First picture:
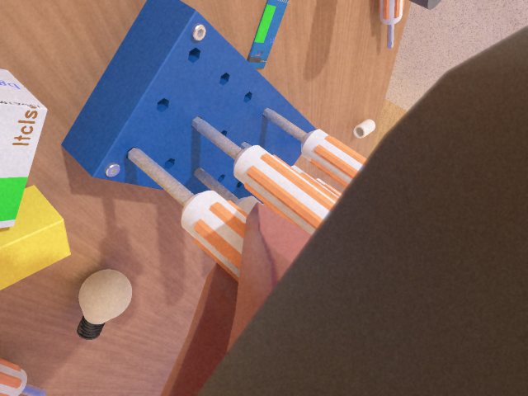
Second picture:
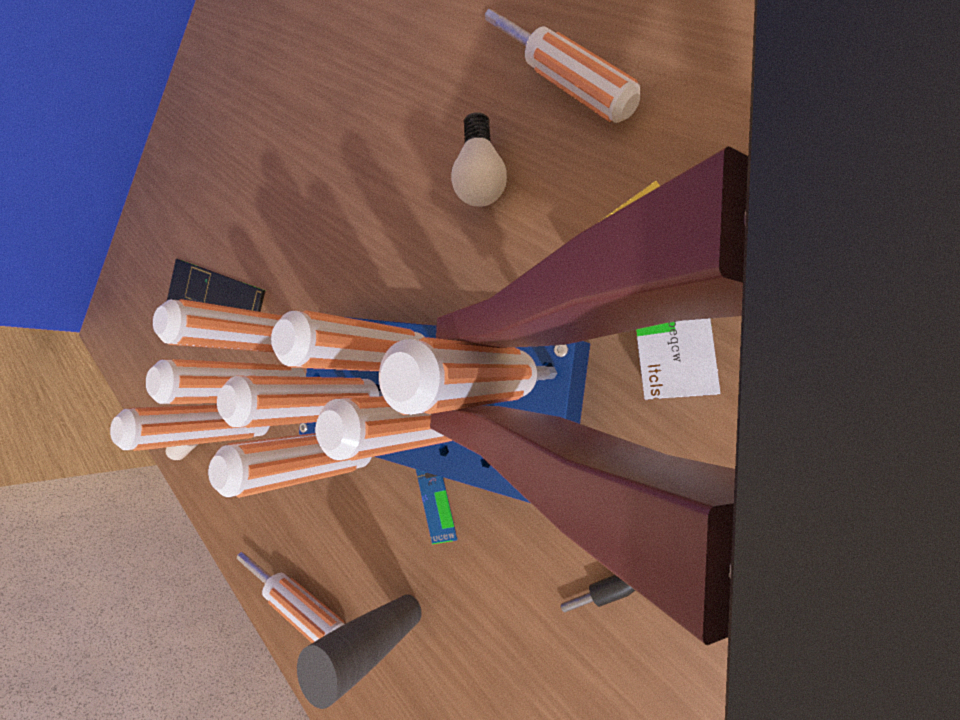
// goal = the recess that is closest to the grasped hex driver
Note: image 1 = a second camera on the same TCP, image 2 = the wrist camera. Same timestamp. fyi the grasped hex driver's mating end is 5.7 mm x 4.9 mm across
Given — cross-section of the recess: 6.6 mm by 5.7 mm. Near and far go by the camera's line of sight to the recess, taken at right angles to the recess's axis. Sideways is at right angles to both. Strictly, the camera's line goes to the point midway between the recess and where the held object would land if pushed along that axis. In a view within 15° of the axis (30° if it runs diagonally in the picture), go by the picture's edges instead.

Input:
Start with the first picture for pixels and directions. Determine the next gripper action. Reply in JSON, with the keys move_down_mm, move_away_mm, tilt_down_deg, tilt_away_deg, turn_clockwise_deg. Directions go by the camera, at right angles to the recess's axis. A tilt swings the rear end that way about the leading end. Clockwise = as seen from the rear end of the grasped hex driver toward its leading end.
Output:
{"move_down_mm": 0.2, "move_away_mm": 3.6, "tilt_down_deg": 1, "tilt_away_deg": 2, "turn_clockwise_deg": 4}
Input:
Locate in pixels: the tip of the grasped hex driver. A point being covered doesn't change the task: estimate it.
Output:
(133, 152)
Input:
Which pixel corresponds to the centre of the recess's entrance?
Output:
(132, 153)
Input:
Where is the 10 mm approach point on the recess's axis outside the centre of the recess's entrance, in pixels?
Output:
(147, 166)
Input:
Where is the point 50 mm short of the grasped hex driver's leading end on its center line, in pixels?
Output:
(218, 225)
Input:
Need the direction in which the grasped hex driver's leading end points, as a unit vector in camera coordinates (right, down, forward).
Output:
[-0.74, -0.54, 0.40]
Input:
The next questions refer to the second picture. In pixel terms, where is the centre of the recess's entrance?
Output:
(547, 368)
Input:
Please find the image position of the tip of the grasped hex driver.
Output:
(551, 372)
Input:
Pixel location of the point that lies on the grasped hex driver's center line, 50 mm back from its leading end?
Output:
(502, 374)
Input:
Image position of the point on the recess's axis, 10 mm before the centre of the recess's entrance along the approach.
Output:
(538, 367)
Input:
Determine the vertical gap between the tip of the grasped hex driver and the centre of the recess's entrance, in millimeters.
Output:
3.3 mm
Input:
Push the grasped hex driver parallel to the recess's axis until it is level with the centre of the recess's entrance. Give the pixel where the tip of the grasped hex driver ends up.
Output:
(553, 372)
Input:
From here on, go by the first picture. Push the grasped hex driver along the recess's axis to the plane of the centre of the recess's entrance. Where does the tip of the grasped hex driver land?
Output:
(128, 148)
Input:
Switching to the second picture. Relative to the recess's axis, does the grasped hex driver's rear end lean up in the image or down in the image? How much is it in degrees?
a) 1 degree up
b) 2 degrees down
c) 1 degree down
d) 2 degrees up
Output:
b
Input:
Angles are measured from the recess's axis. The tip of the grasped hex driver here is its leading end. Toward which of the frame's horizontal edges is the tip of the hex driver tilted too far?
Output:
Toward the top edge
